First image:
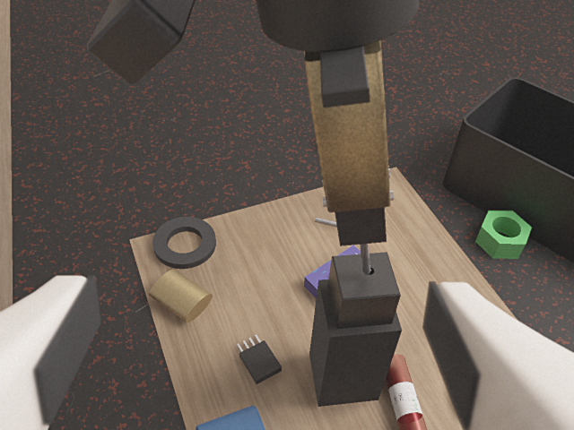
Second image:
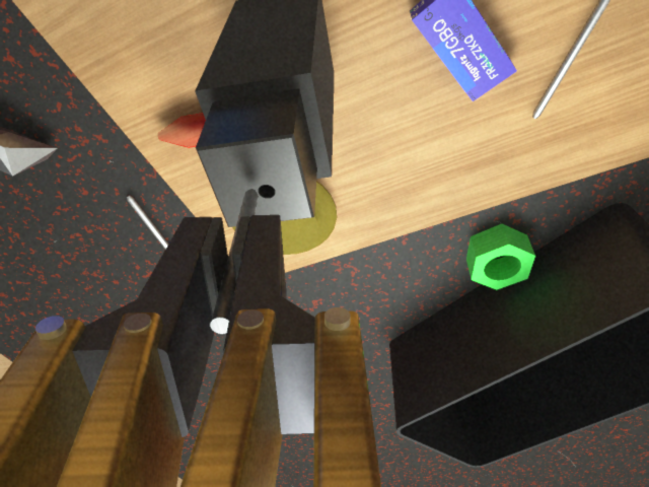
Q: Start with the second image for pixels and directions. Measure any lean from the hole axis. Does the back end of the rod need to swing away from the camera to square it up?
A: Yes

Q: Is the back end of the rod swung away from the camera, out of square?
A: No

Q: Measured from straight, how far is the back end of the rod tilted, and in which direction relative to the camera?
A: 12°, toward the camera

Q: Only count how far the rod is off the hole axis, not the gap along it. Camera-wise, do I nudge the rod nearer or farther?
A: farther

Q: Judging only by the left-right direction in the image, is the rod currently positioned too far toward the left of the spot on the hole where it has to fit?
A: Yes

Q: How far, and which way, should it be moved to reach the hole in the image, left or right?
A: 4.6 mm right
